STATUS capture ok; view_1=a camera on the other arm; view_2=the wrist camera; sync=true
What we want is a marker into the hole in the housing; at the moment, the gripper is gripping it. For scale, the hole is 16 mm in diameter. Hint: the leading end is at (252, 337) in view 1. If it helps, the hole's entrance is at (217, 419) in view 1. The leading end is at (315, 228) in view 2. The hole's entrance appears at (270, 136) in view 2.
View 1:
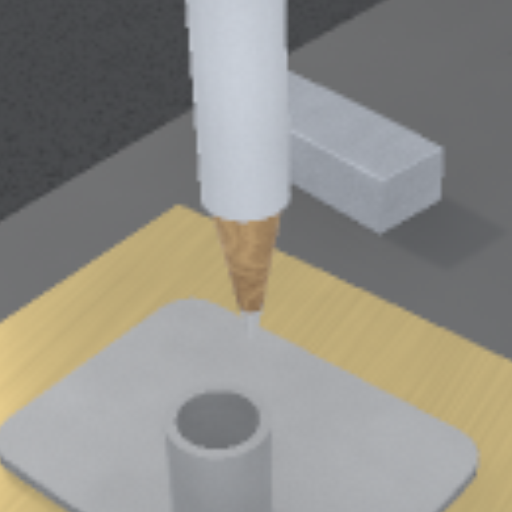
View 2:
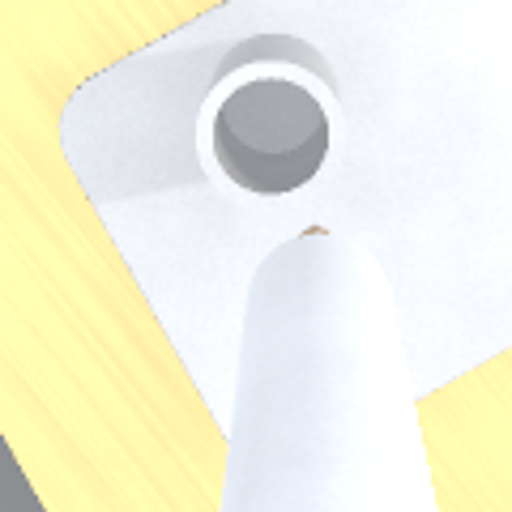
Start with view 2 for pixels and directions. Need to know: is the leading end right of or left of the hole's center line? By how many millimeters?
5.9 mm right
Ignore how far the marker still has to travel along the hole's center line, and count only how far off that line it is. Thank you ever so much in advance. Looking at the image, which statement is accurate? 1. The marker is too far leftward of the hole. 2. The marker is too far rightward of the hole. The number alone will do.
2
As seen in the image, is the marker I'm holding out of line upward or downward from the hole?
downward
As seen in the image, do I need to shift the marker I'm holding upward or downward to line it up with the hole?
upward
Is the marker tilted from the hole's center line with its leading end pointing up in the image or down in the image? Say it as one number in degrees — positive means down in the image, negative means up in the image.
1.0
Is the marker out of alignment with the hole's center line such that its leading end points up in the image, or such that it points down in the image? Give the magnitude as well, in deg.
1.0 degrees down
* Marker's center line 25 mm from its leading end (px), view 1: (247, 229)
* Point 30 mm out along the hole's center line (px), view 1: (212, 294)
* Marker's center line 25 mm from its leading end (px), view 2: (317, 286)
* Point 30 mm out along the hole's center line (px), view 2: (266, 189)
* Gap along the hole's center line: 12.6 mm
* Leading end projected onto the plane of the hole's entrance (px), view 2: (313, 203)
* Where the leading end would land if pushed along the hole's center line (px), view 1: (252, 387)
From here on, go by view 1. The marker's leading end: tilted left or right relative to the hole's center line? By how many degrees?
0.9 degrees right
